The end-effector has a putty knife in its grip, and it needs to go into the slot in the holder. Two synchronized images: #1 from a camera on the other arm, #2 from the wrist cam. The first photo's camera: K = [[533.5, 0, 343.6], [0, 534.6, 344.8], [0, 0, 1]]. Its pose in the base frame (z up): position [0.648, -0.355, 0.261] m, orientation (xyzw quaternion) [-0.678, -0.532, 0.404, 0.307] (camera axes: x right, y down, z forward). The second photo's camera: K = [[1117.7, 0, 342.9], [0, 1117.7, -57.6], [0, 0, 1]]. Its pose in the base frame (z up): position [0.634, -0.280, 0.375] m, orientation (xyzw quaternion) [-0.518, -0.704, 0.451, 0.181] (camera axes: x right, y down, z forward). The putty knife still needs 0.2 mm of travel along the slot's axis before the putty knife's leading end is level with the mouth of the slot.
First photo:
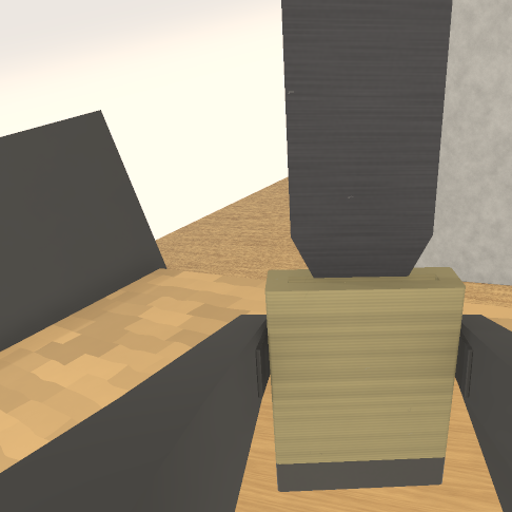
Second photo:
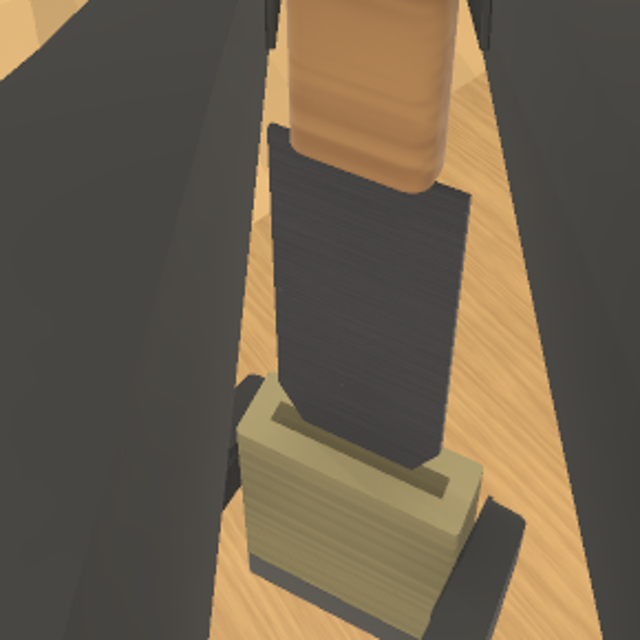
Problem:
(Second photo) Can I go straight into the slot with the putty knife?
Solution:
Yes. It's lined up and straight, so push it straight in.
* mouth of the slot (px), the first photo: (363, 278)
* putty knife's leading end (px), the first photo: (361, 276)
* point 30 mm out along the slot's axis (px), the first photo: (368, 105)
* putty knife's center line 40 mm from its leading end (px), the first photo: (366, 33)
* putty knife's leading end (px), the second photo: (357, 443)
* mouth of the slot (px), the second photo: (358, 448)
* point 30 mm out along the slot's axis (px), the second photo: (362, 332)
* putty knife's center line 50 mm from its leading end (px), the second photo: (364, 232)
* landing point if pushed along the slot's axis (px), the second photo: (357, 444)
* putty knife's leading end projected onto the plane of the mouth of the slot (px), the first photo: (361, 277)
